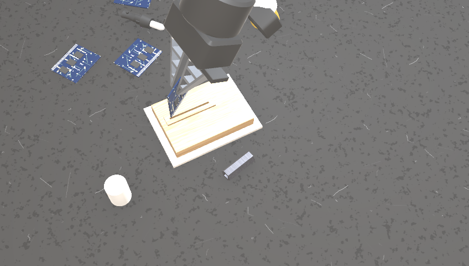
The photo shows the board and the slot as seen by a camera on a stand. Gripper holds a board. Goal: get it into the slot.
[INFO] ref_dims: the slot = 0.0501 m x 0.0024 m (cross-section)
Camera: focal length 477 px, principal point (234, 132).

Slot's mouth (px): (189, 110)
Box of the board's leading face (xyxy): [170, 85, 191, 117]
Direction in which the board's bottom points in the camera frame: [-0.02, 0.50, 0.86]
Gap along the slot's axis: 0.02 cm
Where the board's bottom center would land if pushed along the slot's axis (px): (181, 101)
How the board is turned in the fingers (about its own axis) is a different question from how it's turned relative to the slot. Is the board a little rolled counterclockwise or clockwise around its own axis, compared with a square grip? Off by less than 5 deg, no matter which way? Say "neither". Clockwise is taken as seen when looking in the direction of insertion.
Counterclockwise
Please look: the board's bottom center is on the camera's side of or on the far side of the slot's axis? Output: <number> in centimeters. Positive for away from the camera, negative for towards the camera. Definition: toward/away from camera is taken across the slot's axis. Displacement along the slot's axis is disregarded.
1.37
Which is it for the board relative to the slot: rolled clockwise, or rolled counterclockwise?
Counterclockwise
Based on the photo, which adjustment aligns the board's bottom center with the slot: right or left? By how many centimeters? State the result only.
0.83 cm right
